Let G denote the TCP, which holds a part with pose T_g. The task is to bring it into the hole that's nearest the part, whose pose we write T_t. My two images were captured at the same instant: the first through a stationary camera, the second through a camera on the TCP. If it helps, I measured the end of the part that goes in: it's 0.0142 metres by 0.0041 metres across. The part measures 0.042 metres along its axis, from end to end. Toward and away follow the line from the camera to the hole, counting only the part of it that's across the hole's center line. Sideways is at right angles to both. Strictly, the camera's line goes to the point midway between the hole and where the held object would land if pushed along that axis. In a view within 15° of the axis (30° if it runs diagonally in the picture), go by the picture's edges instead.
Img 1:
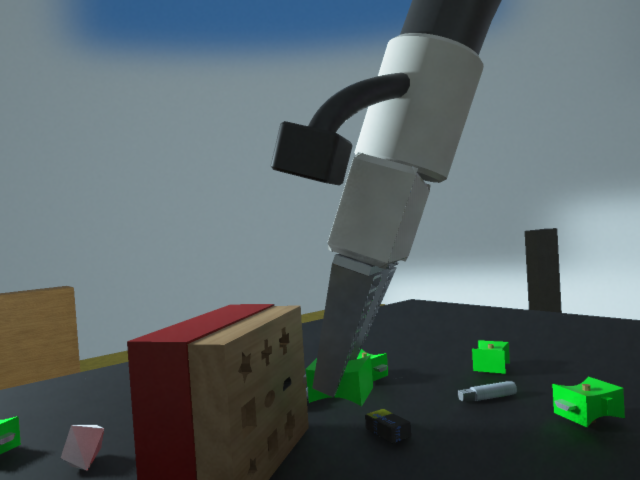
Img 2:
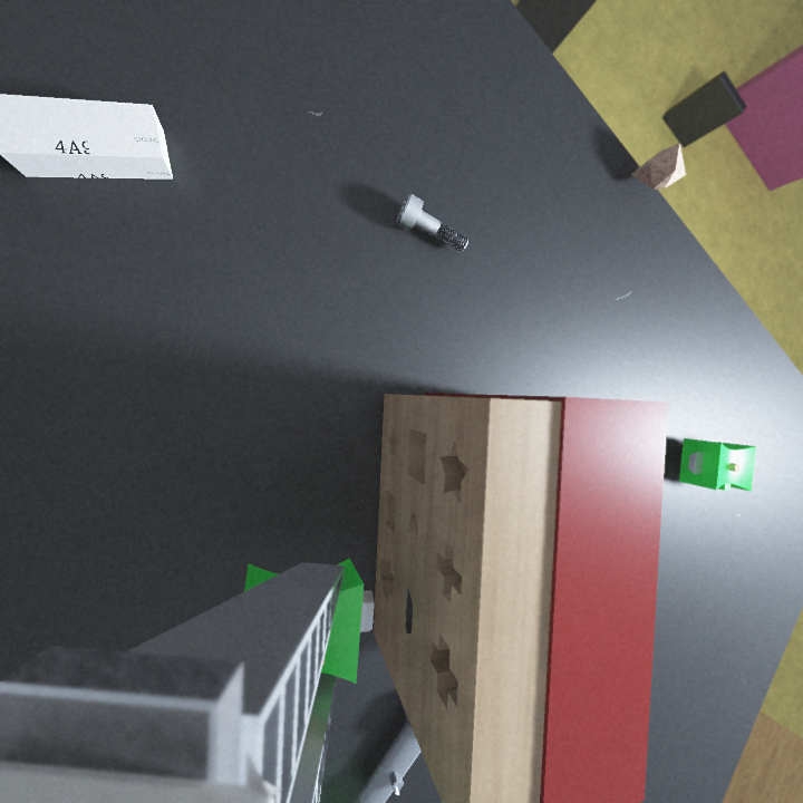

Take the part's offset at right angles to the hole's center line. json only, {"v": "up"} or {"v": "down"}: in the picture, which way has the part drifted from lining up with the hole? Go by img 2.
{"v": "up"}
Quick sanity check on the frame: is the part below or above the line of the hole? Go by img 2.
Above
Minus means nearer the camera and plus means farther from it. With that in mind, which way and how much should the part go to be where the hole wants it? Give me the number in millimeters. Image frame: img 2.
+10.2 mm
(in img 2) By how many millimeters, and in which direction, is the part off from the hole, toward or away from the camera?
10.2 mm toward the camera
